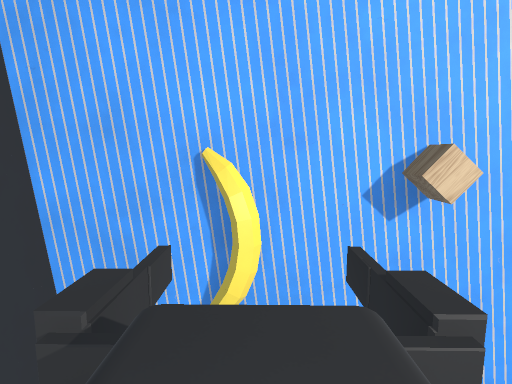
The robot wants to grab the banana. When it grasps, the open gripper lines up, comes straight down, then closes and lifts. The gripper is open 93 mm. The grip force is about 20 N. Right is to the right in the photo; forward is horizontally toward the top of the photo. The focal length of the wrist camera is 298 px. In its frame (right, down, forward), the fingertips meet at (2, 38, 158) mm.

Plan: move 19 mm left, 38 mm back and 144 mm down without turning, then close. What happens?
It's held firmly, and lifts cleanly.

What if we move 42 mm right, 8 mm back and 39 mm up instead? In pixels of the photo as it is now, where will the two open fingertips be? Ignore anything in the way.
(246, 316) and (477, 317)

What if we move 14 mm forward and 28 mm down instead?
(183, 224) and (334, 224)

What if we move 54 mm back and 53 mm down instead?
(195, 307) and (322, 308)
